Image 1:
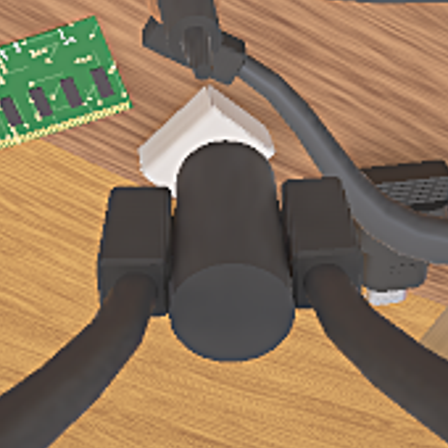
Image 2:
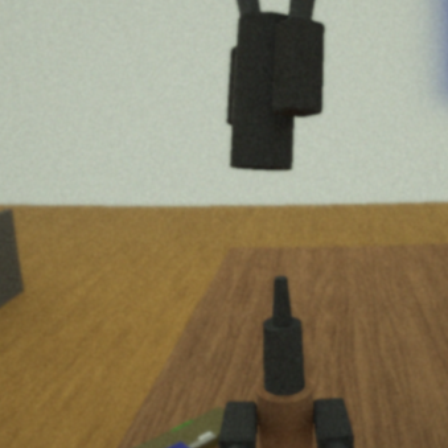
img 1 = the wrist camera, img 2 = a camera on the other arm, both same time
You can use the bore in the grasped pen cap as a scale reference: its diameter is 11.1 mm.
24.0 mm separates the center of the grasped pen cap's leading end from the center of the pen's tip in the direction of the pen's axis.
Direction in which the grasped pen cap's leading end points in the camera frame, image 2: [-0.04, 1.00, -0.07]
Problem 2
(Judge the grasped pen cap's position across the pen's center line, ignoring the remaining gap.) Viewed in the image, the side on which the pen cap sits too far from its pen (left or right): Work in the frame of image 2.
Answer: Left
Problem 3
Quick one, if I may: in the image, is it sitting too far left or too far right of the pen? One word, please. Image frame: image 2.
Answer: left
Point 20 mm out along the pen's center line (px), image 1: (222, 144)
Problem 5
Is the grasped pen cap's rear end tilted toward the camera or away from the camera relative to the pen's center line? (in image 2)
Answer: Away
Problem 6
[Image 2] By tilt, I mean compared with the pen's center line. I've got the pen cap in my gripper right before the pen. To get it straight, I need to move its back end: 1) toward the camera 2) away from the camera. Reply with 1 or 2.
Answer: 1
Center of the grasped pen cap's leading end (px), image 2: (261, 168)
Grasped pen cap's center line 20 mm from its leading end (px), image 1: (229, 259)
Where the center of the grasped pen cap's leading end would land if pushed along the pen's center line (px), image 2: (265, 280)
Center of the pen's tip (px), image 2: (280, 277)
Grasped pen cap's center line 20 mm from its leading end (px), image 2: (265, 73)
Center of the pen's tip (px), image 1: (203, 72)
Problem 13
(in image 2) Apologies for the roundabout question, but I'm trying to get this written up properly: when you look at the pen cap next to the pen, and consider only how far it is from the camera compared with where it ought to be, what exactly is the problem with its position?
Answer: It's too close to the camera
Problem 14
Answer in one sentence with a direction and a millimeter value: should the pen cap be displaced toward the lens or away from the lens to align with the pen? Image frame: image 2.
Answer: It should be displaced 2 mm away from the lens.
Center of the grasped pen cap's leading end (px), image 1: (225, 183)
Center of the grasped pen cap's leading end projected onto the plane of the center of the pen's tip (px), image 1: (202, 93)
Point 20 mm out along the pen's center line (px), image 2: (277, 186)
